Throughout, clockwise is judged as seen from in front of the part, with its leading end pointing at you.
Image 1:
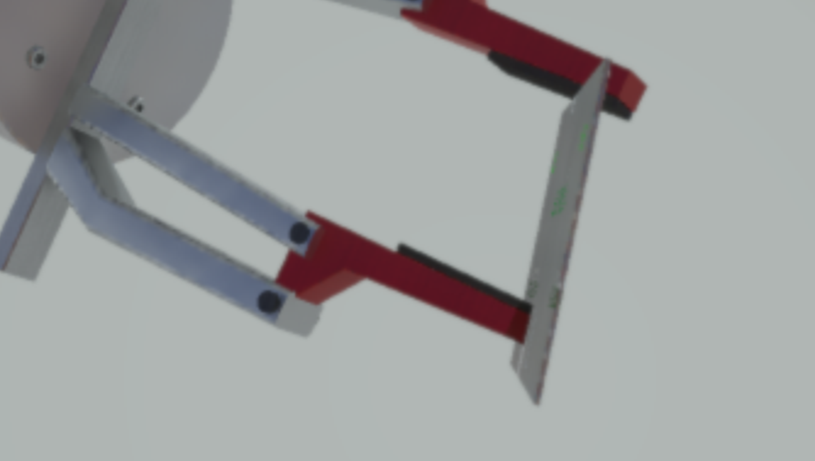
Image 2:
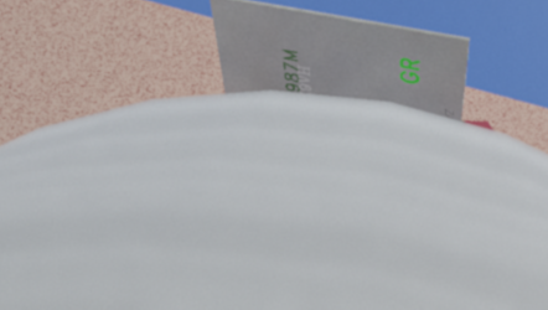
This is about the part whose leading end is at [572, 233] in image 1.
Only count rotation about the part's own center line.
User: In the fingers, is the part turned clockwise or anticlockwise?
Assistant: anticlockwise
